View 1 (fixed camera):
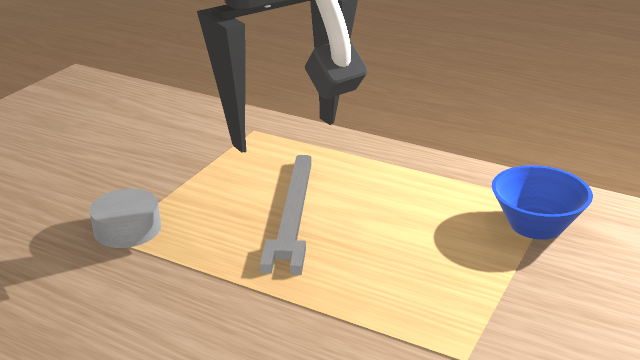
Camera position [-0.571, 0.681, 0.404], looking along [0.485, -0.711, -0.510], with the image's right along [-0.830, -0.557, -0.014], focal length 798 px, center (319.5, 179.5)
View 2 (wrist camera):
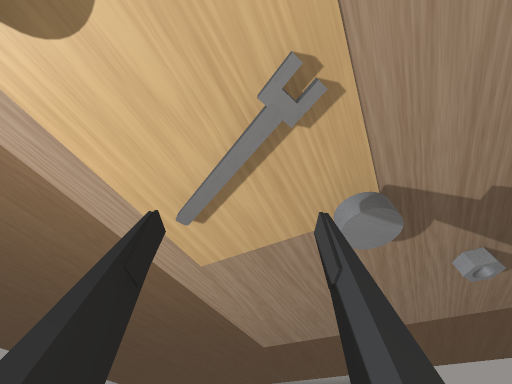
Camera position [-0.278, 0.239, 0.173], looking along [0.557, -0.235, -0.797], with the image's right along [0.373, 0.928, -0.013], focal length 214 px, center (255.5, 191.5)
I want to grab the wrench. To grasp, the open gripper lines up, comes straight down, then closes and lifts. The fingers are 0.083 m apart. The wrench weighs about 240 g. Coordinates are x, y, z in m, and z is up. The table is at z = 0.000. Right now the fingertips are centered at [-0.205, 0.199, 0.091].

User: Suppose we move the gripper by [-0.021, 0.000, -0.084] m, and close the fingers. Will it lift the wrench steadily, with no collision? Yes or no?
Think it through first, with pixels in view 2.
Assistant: Open fingertips: [183, 128] and [287, 129]
Their height above the table: 0.007 m
Way in: a finger hits the wrench at [291, 120].
Answer: No

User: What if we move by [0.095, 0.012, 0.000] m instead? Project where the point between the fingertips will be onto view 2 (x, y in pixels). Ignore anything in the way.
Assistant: [303, 299]

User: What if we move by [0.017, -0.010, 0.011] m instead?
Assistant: [233, 261]

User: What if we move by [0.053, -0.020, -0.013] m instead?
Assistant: [246, 263]

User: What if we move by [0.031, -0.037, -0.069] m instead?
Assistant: [222, 201]
